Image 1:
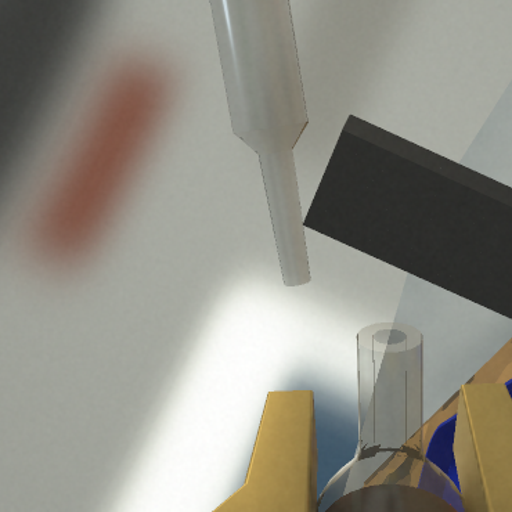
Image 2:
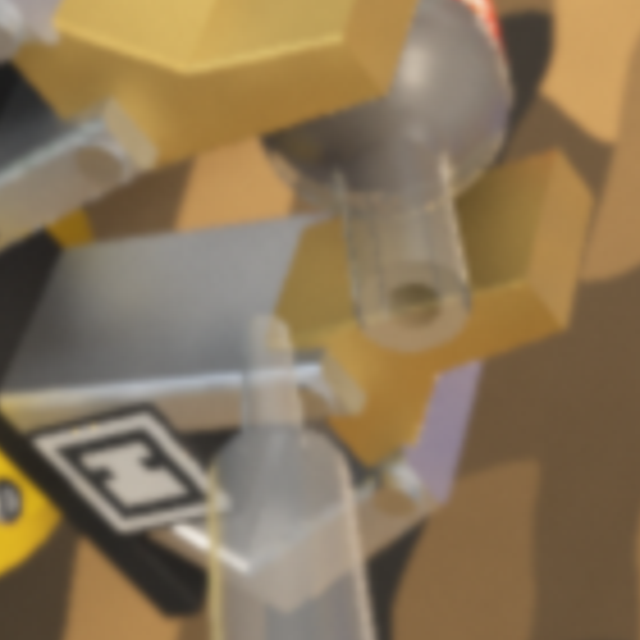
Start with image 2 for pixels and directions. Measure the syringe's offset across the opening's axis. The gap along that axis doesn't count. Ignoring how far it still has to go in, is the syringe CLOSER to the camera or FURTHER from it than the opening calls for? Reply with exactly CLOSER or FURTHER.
CLOSER

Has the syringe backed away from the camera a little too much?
No

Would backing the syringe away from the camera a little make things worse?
No

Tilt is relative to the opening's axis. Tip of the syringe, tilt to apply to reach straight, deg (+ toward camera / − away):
9°

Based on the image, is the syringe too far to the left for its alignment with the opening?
Yes
